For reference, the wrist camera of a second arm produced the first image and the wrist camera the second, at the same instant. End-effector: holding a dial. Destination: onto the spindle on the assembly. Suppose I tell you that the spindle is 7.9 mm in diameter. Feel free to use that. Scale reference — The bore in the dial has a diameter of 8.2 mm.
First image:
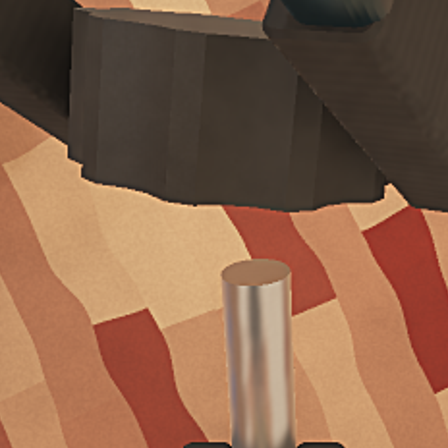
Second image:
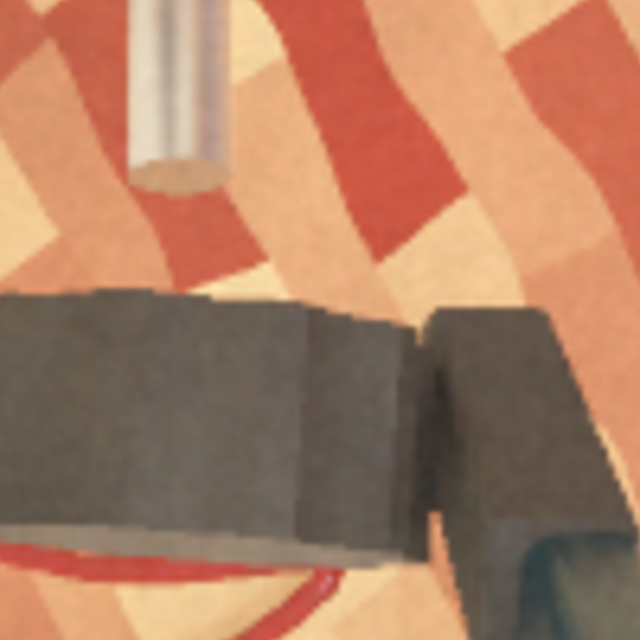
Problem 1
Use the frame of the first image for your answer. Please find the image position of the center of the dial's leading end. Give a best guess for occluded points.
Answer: (236, 168)
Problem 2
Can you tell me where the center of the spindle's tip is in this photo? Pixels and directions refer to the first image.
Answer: (255, 272)
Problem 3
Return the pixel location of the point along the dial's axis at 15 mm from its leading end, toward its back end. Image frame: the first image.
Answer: (247, 30)
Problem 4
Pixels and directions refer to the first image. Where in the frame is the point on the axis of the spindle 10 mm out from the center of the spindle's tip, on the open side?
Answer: (251, 188)
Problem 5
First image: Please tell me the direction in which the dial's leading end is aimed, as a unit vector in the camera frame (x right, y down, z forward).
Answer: [-0.12, 0.97, 0.21]
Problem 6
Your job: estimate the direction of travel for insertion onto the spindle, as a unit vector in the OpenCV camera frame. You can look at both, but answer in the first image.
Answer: [0.00, 0.96, 0.29]
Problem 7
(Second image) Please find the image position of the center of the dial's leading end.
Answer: (199, 333)
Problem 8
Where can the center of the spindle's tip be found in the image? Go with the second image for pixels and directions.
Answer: (179, 176)
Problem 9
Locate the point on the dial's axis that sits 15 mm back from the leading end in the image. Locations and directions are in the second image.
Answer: (184, 542)
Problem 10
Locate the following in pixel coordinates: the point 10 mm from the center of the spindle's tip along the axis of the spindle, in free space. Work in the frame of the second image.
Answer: (180, 305)
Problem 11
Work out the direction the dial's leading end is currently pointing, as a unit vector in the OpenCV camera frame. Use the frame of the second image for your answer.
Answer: [0.07, -0.98, 0.16]
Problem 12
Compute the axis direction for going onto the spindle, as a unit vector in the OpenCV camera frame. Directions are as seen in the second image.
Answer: [0.00, -0.96, 0.28]
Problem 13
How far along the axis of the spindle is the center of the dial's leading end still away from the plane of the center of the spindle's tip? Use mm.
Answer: 12 mm
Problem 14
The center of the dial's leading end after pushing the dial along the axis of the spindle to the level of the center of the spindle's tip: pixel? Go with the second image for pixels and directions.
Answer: (198, 173)
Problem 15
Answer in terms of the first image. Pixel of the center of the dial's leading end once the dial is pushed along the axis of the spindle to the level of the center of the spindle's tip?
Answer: (242, 272)
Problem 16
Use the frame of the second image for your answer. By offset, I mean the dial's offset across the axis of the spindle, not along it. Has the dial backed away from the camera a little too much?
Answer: No
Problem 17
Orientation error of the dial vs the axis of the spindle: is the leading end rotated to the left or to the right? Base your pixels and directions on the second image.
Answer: right
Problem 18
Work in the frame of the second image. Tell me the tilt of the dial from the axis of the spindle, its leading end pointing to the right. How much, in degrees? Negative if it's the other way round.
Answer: +4
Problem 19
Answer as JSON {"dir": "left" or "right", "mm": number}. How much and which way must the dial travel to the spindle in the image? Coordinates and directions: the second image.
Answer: {"dir": "left", "mm": 1}
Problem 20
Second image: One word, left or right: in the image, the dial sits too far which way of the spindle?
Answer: right
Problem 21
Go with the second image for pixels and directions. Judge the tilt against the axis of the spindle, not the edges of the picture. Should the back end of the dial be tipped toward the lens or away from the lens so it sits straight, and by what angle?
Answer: Toward the lens, 7°
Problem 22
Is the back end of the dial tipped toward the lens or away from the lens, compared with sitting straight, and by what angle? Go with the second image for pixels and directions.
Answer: Away from the lens, 7°
